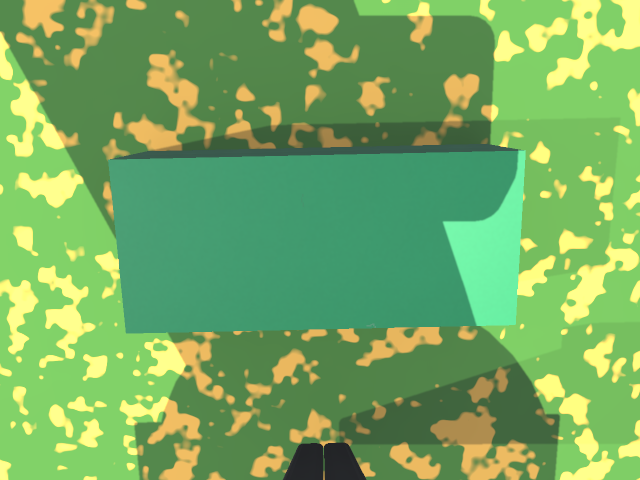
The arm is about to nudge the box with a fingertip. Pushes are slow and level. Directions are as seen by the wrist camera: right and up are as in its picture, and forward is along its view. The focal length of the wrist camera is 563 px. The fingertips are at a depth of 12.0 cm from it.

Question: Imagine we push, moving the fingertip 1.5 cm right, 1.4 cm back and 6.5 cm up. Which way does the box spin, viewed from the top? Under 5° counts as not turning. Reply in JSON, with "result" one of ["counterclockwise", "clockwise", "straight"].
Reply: {"result": "counterclockwise"}
